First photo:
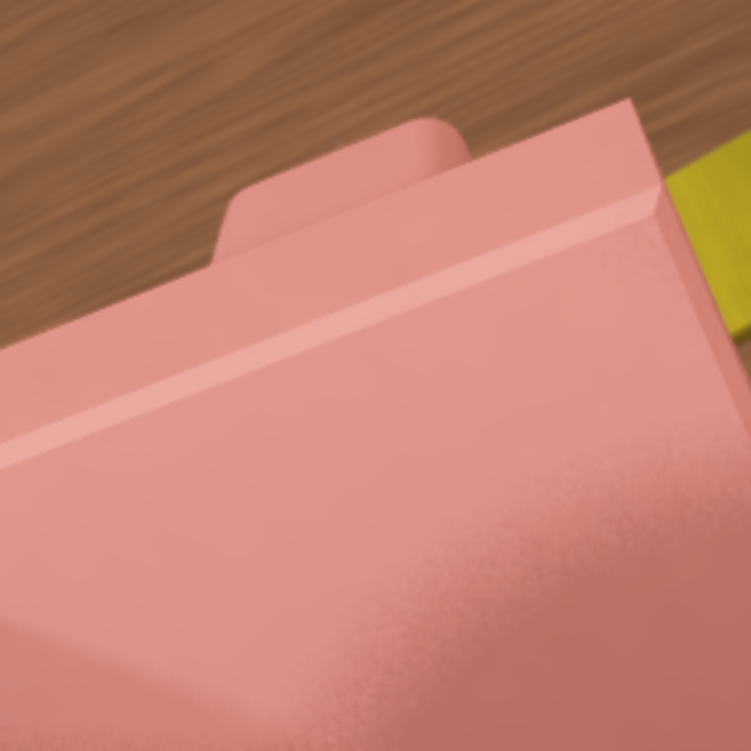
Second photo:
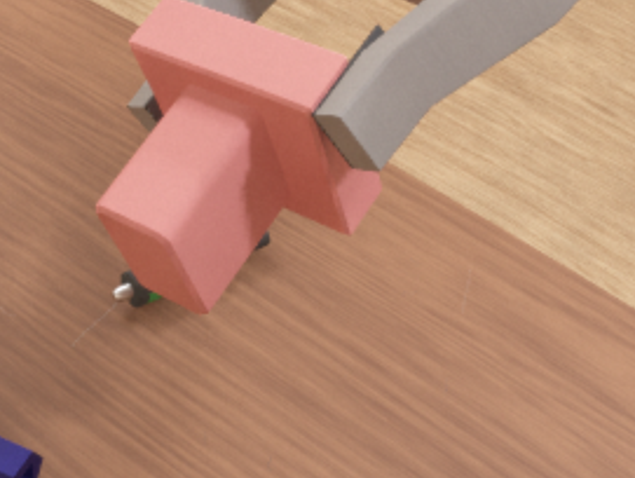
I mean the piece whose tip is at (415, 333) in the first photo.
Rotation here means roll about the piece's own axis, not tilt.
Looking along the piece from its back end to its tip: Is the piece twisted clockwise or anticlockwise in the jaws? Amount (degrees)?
anticlockwise, 26°
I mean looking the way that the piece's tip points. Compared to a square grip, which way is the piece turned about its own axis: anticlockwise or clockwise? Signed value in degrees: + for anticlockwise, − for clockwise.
26
